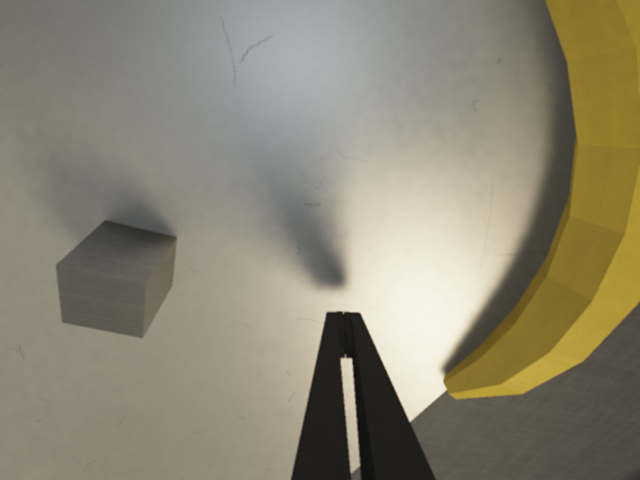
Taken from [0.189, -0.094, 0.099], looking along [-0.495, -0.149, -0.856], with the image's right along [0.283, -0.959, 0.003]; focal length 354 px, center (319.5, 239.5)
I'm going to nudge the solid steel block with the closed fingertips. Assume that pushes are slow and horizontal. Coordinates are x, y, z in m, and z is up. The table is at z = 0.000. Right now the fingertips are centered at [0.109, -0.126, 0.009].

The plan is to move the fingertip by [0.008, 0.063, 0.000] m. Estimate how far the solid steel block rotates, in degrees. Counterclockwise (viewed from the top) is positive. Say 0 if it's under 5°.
24

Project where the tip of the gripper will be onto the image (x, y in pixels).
[157, 255]

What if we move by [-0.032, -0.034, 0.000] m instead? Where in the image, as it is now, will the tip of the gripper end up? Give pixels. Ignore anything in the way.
[397, 391]
